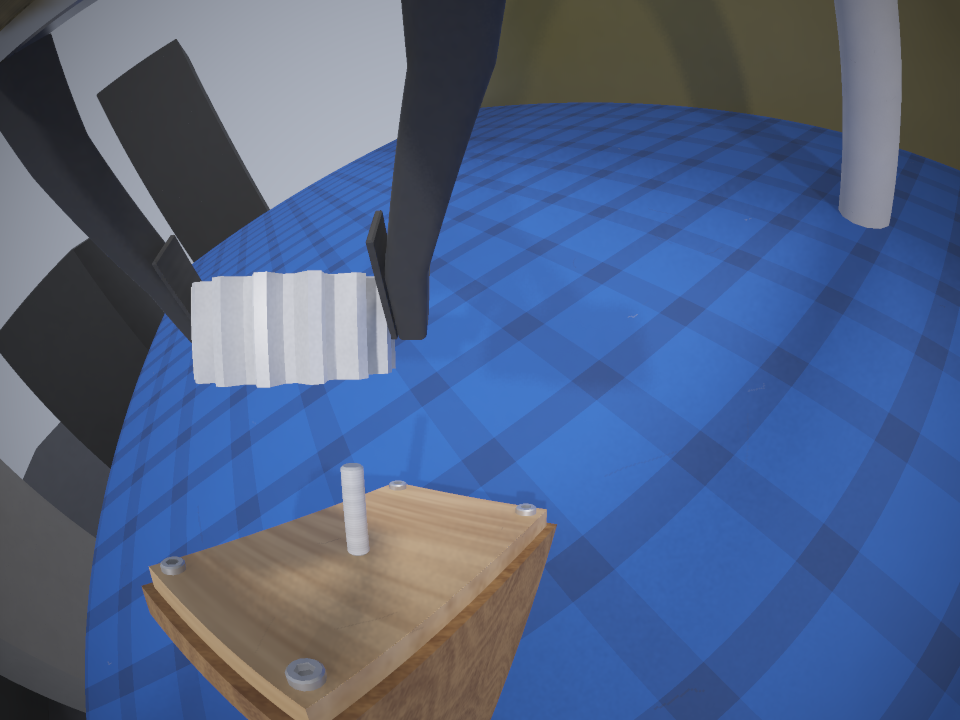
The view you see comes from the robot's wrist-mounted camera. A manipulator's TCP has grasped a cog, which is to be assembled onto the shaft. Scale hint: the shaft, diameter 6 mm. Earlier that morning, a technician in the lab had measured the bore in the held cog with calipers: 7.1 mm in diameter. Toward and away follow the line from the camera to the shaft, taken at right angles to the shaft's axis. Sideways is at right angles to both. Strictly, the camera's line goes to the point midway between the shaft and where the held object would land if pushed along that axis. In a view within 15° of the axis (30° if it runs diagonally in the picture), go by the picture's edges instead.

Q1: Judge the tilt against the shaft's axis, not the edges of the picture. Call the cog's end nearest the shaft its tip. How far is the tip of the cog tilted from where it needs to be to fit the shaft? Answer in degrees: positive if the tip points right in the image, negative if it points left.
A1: +2°

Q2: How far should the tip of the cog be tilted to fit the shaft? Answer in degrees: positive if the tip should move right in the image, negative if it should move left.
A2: -2°

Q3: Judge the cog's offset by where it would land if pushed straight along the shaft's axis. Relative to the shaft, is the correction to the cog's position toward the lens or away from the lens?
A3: Away from the lens

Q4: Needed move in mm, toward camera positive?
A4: -5.5 mm

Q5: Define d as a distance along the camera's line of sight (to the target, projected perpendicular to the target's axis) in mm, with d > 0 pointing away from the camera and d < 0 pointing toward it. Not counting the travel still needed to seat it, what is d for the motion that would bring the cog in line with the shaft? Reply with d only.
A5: 5.5

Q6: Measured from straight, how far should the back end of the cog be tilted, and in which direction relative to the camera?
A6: 3°, away from the camera

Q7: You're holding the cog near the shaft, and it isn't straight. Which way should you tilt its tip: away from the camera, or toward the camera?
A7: toward

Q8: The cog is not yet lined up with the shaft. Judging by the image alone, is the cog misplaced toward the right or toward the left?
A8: Toward the left

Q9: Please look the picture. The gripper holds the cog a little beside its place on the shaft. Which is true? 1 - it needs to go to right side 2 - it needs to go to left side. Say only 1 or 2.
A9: 1
